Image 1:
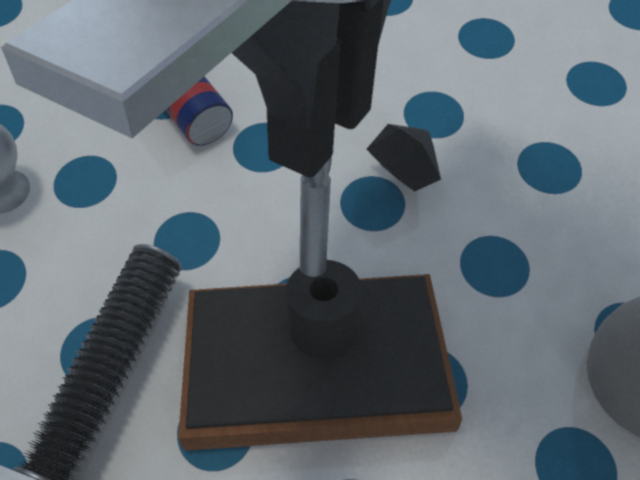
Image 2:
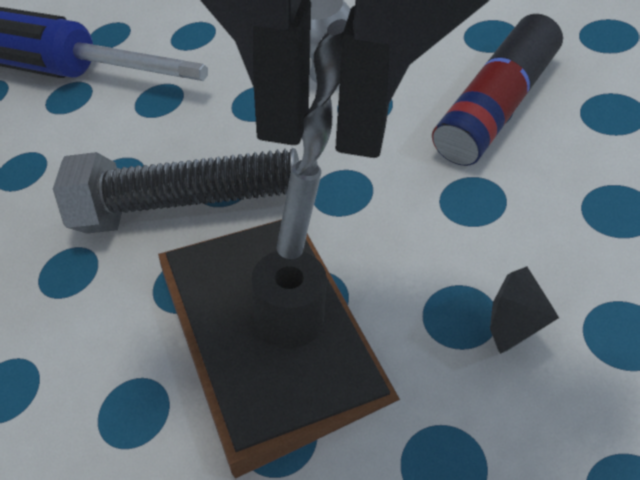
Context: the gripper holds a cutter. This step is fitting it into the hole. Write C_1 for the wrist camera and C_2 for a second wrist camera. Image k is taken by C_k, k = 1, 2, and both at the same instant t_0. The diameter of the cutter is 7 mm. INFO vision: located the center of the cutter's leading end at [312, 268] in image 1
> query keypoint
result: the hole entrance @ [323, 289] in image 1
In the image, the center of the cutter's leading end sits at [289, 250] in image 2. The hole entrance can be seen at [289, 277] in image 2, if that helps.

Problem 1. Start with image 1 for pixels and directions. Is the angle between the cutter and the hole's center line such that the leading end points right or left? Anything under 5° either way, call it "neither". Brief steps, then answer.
Leading end at [312, 268]
20 mm back along its center line: [314, 209]
If it were straight, that would be at [310, 216]
The difference has a component of 4.6 px right
At about 4.23 px/mm, that's 4.6 / 4.23 = 1.1 mm
Its rear end leans asin(1.1 / 20) = 3° that way, so its leading end points left
Answer: neither
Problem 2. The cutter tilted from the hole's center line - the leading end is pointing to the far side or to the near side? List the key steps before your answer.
Leading end at [312, 268]
20 mm back along its center line: [314, 209]
If it were straight, that would be at [310, 216]
The difference has a component of 7.9 px to the far side
At about 3.1 px/mm, that's 7.9 / 3.1 = 2.5 mm
Its rear end leans asin(2.5 / 20) = 7° that way, so its leading end points to the near side
Answer: near side
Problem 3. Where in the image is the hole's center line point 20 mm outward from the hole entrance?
[322, 240]
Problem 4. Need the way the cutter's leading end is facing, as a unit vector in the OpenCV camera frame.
[-0.02, 0.74, 0.67]
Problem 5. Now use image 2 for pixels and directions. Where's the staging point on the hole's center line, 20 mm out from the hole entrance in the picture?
[289, 226]
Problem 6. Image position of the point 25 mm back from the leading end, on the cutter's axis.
[304, 182]
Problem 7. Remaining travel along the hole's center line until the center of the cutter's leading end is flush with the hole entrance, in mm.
7.8 mm
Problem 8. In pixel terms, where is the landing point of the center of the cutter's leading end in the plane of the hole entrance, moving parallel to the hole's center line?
[289, 269]
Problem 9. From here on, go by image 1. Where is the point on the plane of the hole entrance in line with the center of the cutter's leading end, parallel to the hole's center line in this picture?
[313, 286]
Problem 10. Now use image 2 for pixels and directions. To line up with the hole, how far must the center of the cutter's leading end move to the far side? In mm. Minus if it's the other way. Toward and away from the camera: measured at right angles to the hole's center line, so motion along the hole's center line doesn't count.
-2.9
